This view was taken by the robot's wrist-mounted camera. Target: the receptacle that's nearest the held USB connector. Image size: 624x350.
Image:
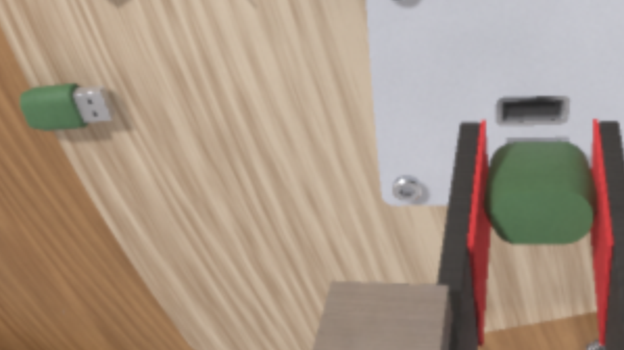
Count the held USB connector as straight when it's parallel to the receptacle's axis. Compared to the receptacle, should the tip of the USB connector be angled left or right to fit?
Left.

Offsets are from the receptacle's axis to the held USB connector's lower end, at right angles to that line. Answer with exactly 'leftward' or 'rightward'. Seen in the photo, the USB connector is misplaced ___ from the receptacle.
leftward

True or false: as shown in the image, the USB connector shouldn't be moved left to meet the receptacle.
True

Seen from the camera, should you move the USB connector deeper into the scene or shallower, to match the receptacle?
Shallower

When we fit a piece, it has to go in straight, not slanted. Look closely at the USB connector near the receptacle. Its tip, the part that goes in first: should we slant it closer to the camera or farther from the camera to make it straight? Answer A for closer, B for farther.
A
